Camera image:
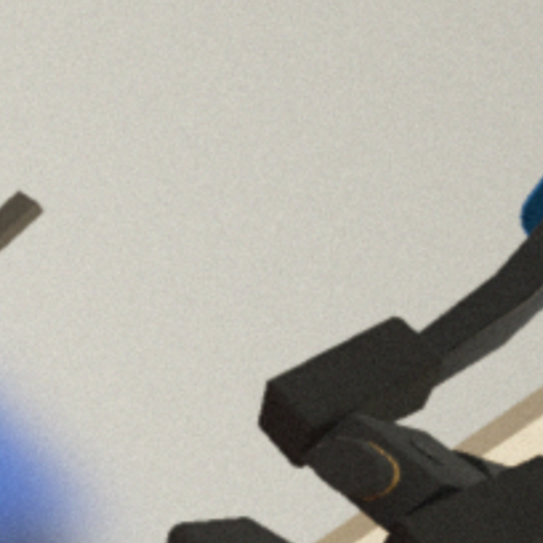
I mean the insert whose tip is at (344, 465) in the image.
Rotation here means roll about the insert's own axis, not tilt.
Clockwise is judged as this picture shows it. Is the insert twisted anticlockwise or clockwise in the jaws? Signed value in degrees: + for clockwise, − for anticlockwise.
-8
